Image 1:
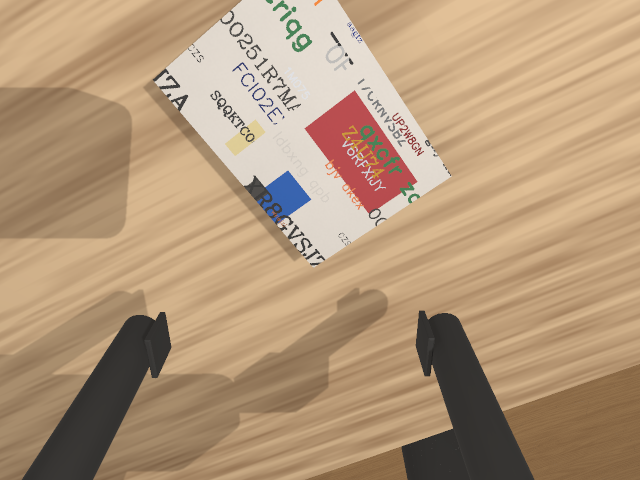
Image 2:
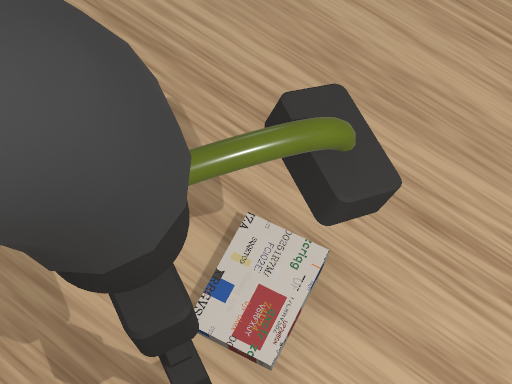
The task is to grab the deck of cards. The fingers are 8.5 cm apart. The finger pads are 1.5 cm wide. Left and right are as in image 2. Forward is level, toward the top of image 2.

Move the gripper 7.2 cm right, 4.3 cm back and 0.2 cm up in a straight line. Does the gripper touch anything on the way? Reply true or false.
false
